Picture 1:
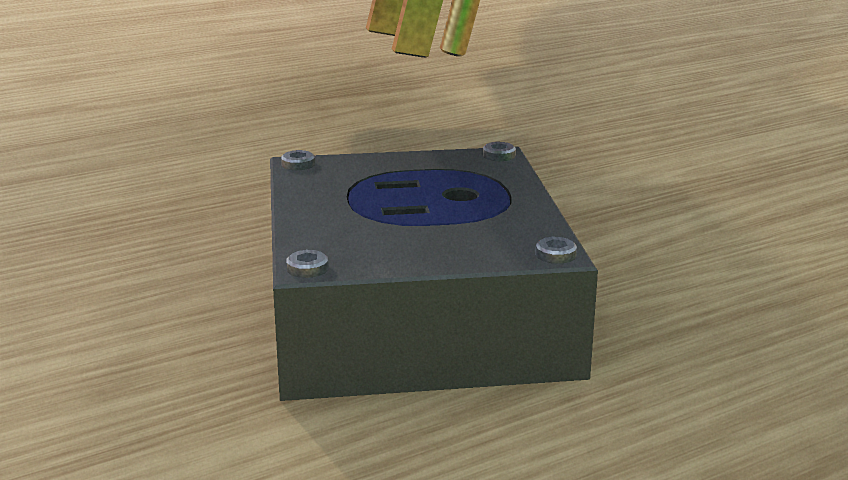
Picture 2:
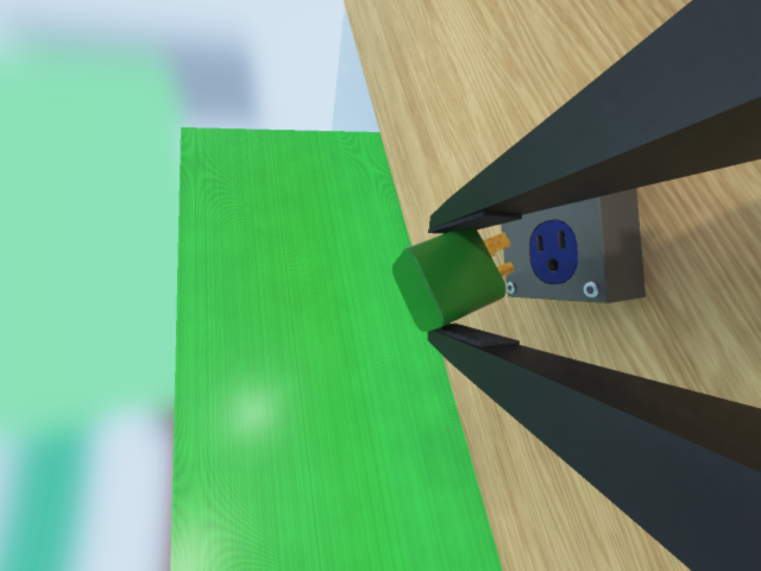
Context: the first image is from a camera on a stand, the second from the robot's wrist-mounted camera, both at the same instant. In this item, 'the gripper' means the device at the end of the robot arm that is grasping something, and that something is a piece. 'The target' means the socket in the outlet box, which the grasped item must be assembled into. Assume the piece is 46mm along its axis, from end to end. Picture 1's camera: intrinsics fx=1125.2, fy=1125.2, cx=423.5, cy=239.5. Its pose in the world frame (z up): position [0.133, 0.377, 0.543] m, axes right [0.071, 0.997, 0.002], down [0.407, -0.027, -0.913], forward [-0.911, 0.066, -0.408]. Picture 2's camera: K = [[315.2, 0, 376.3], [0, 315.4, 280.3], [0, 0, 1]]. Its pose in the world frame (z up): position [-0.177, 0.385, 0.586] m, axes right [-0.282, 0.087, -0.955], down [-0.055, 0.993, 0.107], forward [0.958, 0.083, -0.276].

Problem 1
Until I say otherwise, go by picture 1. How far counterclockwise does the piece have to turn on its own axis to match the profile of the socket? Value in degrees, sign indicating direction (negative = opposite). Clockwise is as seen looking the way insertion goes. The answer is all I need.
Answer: -15
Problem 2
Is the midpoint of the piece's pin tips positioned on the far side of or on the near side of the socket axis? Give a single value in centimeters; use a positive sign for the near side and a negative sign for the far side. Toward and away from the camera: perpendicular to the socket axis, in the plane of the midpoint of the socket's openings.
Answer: -0.16
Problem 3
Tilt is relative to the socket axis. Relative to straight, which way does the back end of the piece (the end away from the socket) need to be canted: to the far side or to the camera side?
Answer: Camera side
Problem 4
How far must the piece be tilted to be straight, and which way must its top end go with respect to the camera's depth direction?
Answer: 2 degrees, top end toward the camera
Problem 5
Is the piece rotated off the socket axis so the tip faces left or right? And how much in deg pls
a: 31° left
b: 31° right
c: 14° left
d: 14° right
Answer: c
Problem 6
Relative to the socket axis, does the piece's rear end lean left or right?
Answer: right
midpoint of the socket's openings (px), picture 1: (428, 195)
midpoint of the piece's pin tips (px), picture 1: (422, 48)
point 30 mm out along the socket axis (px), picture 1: (429, 33)
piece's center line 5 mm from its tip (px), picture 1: (429, 20)
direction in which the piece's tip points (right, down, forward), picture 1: [-0.25, 0.90, 0.36]
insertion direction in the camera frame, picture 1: [0.00, 0.91, 0.41]
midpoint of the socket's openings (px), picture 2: (551, 252)
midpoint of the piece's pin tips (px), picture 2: (504, 254)
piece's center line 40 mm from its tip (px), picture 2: (426, 287)
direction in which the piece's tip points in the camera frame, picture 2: [0.90, -0.35, 0.27]
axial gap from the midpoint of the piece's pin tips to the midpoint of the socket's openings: 2.70 cm
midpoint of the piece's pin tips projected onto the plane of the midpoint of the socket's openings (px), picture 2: (554, 249)
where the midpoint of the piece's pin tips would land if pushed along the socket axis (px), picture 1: (422, 192)
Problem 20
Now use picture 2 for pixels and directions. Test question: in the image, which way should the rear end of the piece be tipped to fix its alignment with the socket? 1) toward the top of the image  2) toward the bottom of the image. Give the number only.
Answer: 1
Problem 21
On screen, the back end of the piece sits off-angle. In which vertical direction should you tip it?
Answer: Up
